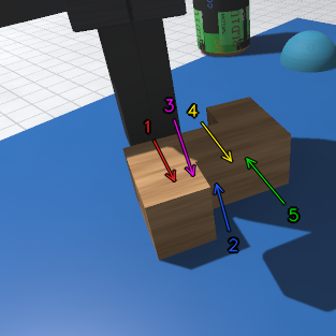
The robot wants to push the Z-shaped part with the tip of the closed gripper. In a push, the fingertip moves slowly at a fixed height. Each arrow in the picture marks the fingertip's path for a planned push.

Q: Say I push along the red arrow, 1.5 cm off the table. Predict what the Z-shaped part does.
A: It slides, and turns counterclockwise by about 25° (seen from above).

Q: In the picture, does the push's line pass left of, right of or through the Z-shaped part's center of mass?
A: Left of it

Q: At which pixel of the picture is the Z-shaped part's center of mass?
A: (210, 166)

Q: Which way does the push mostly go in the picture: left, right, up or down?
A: down

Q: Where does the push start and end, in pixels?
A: From (154, 140) to (174, 180)
